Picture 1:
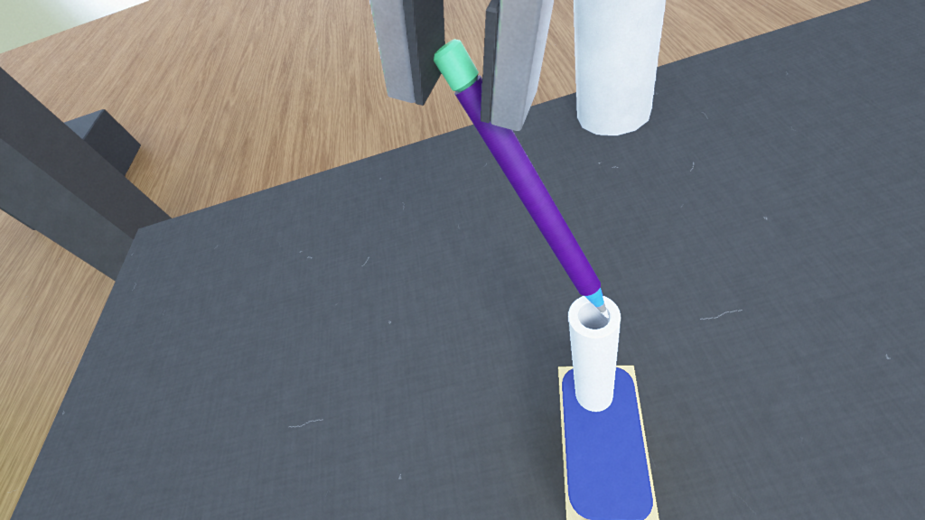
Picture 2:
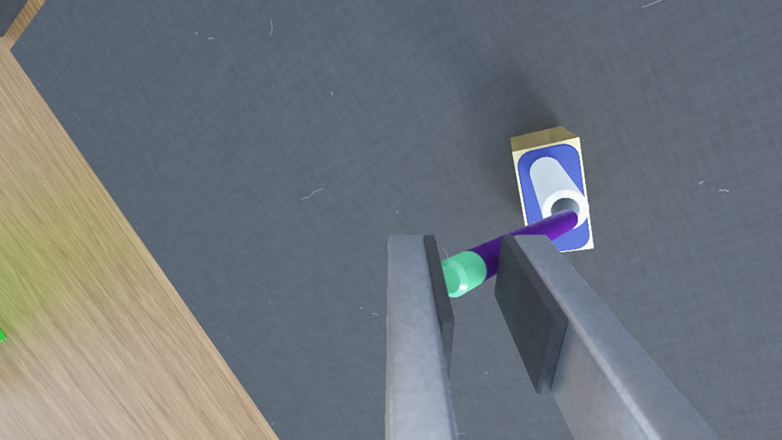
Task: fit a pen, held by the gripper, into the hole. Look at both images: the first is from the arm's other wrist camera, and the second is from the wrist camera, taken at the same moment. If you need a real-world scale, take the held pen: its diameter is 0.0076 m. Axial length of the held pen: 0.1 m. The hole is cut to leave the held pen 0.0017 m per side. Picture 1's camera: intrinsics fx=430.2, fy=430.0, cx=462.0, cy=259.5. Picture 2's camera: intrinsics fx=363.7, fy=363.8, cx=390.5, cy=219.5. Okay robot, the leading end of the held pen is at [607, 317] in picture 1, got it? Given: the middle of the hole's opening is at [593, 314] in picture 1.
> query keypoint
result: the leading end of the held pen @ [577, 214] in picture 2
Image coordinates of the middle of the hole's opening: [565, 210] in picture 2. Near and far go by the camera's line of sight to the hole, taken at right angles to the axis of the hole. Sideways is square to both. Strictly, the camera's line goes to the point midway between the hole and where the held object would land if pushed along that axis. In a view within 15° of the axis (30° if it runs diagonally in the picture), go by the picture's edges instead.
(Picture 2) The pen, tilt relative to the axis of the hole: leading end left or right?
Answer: Right
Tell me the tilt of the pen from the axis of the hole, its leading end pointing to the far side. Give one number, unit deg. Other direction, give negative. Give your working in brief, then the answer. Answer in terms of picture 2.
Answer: Leading end at [577, 214]
50 mm back along its center line: [535, 235]
If it were straight, that would be at [610, 269]
The difference has a component of 53.3 px to the near side
At about 3.27 px/mm, that's 53.3 / 3.27 = 16.3 mm
Its rear end leans asin(16.3 / 50) = 19° that way, so its leading end points to the far side
So: 19
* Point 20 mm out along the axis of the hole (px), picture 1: [593, 283]
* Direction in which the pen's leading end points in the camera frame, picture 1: [0.54, 0.69, 0.48]
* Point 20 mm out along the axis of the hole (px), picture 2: [573, 227]
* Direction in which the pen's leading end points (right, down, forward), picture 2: [0.64, -0.14, 0.75]
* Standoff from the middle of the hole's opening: 1.4 mm
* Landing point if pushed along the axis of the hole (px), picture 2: [577, 213]
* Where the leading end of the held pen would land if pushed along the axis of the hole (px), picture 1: [607, 319]
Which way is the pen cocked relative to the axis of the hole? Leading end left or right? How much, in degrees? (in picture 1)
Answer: 22° right
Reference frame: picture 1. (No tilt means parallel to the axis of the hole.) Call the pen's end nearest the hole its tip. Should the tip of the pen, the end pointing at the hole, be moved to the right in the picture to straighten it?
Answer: No
